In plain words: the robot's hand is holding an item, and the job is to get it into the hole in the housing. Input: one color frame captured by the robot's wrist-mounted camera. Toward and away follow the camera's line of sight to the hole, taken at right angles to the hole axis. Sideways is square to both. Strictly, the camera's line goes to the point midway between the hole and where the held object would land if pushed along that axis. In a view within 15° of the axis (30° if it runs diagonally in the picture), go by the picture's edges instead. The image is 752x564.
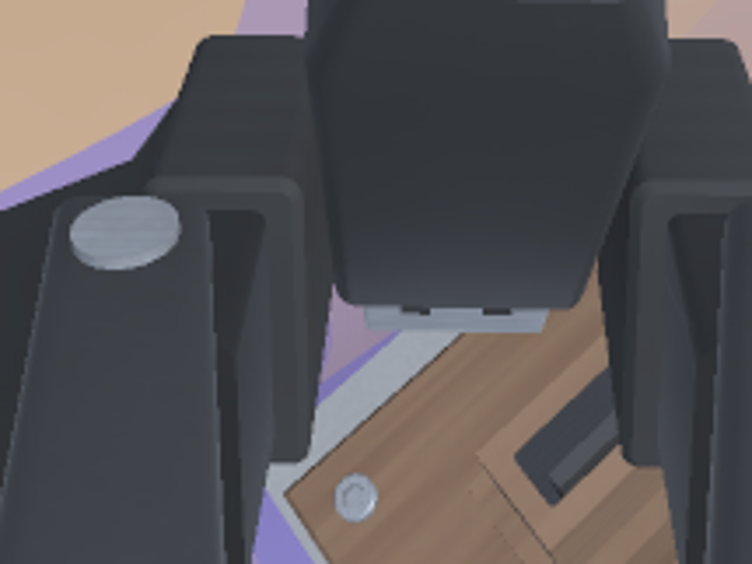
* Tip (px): (454, 298)
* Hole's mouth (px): (590, 425)
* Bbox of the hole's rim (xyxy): [511, 347, 669, 509]
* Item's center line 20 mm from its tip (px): (464, 207)
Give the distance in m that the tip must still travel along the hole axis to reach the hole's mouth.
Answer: Can't tell exactly when looking along the axis: about 0.0180 to 0.0320 m. A side view would help.
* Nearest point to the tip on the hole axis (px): (555, 336)
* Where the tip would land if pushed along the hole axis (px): (503, 391)
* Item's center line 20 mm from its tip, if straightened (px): (395, 187)
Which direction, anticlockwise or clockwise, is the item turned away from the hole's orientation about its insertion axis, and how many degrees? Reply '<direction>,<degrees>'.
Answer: clockwise,40
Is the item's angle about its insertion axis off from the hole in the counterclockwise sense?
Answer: No.
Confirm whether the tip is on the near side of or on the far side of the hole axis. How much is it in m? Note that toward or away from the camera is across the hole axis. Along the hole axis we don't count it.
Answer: 0.0054 m to the far side
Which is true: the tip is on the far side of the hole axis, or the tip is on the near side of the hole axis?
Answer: Far side
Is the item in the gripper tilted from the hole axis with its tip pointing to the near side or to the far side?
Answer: Far side
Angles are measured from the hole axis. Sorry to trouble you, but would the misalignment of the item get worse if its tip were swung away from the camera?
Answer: Yes
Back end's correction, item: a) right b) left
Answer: b
